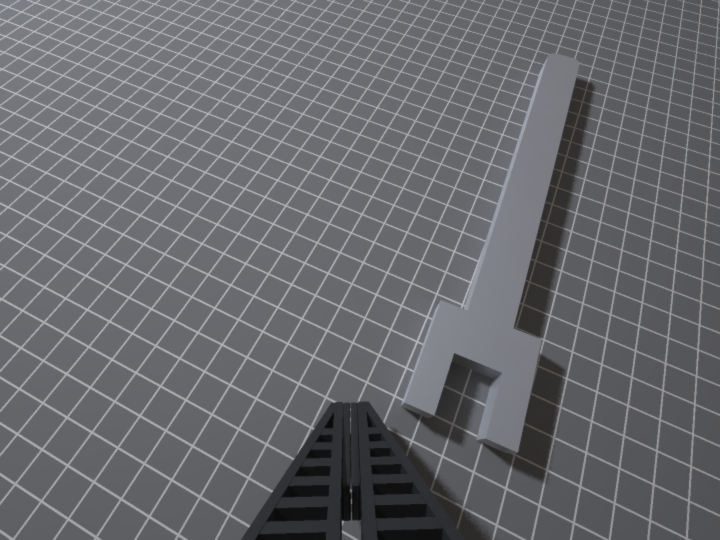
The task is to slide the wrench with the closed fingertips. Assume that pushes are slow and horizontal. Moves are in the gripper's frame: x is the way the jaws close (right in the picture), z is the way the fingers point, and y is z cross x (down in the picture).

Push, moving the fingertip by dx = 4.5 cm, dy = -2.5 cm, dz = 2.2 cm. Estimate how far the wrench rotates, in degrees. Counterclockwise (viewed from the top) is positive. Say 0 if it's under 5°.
13

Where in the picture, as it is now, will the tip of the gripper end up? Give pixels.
[476, 313]
